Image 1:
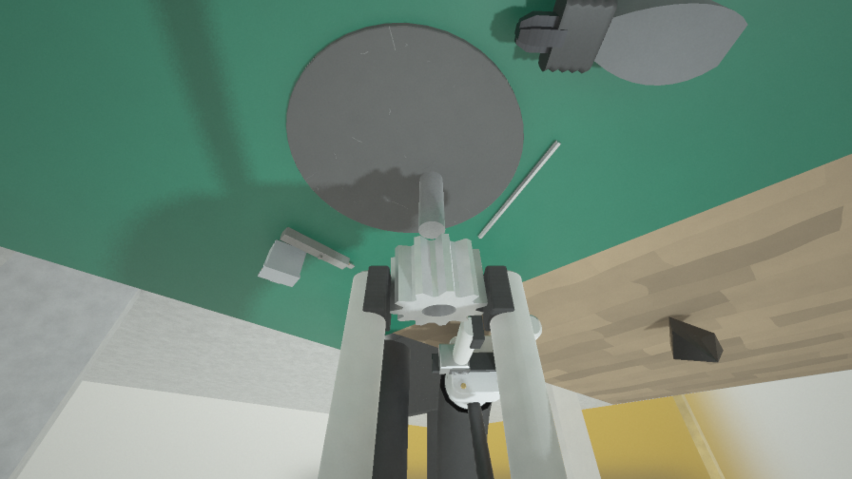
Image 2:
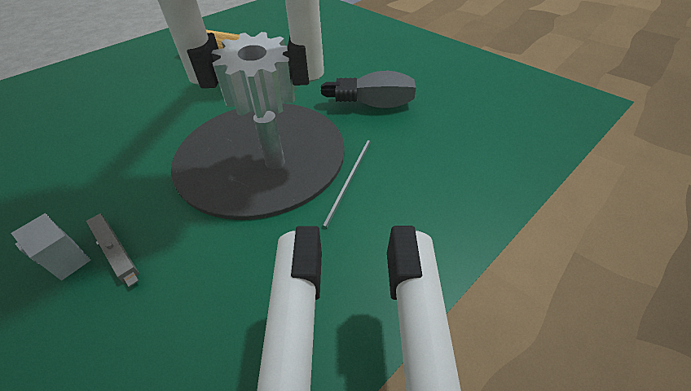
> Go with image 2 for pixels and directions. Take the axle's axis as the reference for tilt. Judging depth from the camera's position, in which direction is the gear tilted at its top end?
Toward the camera's position
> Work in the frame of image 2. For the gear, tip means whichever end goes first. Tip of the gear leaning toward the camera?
No
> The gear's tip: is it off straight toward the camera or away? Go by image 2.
Away, by 7°.
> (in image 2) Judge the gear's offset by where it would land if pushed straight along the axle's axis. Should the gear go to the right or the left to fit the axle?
It should go to the left.
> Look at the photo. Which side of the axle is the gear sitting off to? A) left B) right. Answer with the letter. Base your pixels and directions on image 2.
B
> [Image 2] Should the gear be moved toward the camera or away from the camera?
away from the camera
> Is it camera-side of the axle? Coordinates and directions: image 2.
Yes.
